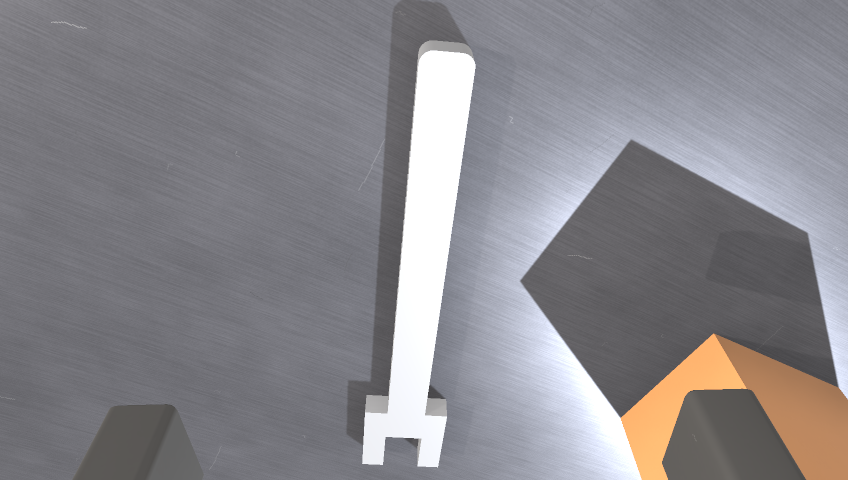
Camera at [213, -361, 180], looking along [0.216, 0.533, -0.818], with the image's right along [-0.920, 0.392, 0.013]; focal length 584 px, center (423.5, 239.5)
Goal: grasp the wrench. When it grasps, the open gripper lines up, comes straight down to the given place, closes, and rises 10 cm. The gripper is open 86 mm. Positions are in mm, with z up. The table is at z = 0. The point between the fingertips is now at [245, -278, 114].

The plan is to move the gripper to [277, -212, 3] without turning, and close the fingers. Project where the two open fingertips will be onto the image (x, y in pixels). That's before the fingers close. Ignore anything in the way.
[311, 318] and [522, 312]

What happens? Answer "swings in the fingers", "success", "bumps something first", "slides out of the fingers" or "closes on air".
success
